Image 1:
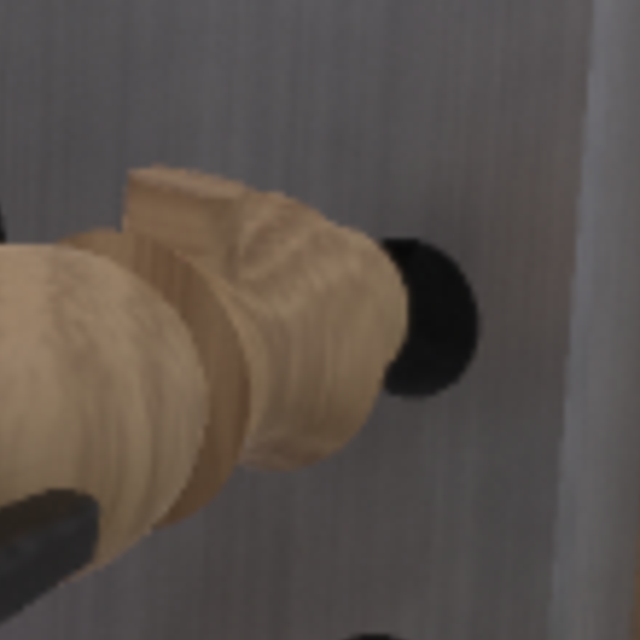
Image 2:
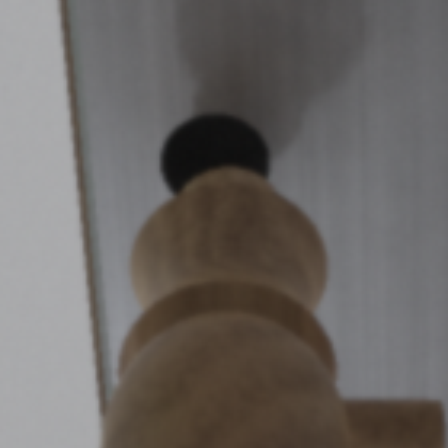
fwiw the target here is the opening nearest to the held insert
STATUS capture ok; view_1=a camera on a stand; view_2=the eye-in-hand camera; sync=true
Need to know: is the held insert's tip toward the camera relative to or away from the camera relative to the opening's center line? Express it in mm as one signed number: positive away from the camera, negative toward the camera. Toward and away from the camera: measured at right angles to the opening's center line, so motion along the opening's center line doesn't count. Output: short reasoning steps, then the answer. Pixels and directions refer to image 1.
Image 1: tip at (339, 304), opening at (406, 318)
Image 2: tip at (229, 215), opening at (215, 163)
Let g be the gap along the axis, d the offset away from image 1's camera, and s the offset downward in image 1
s ≈ -3.0 mm
In image 1 it looks 4.8 mm out along the axis: 0.51 g + 0.86 d + 0.01 s = 4.8
In image 2 it looks 6.2 mm out along the axis: 0.47 g - 0.46 d - 0.76 s = 6.2
Solving: g = 8.8 mm, d = 0.4 mm
Final answer: 0.4
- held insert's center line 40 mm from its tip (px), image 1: (66, 399)
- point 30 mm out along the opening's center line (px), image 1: (222, 386)
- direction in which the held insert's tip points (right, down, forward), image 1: [0.42, -0.15, 0.90]
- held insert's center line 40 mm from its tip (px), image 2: (226, 413)
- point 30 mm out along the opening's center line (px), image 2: (211, 291)
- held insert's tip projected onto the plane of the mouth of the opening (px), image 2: (230, 180)
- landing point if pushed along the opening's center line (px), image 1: (390, 286)

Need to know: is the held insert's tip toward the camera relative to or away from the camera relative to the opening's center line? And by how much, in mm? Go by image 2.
away, 2.4 mm
